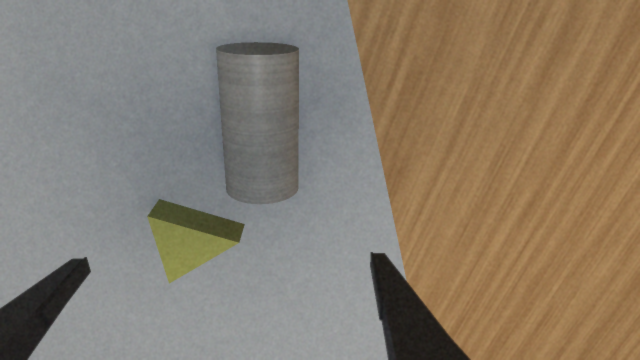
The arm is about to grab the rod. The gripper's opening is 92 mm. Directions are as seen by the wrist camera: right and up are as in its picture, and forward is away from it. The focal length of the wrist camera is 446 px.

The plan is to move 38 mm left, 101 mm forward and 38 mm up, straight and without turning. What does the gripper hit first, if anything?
The rod

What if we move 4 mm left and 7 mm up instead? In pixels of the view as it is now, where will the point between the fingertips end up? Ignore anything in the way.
(216, 239)

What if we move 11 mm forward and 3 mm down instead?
(235, 263)

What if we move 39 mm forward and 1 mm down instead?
(248, 247)

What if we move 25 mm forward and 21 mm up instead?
(242, 196)

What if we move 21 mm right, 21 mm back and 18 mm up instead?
(290, 210)

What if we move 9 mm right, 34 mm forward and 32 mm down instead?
(267, 324)

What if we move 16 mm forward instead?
(238, 253)
